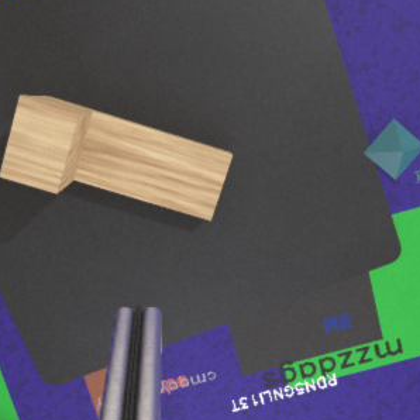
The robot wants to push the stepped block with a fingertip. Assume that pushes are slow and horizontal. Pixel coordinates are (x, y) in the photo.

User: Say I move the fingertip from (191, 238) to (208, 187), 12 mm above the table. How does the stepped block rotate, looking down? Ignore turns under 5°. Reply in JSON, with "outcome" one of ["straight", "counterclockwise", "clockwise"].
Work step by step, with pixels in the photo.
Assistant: In the photo, it goes mostly up.
The center of mass is at (98, 151).
The push's line passes right of the center of mass.
Pushing up, right of the center of mass, turns it counterclockwise.
Answer: {"outcome": "counterclockwise"}
